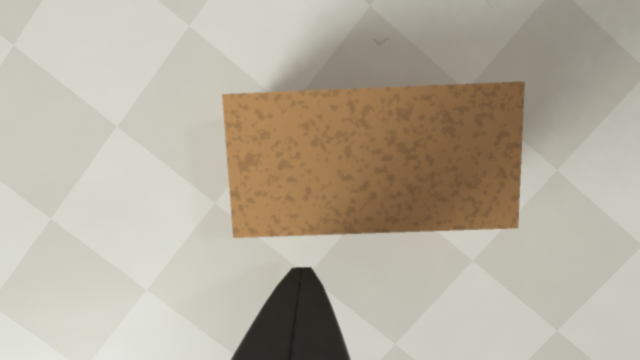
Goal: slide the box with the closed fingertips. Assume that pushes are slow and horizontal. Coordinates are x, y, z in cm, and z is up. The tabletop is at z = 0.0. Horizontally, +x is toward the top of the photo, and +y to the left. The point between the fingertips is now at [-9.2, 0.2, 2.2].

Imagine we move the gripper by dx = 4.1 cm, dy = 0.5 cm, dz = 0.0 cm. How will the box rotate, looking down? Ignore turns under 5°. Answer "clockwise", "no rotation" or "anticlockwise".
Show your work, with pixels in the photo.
The push goes from [302, 272] to [288, 170].
In the photo, it goes mostly up.
The center of mass is at [365, 159].
The push's line passes left of the center of mass.
Pushing up, left of the center of mass, turns it clockwise.
Answer: clockwise
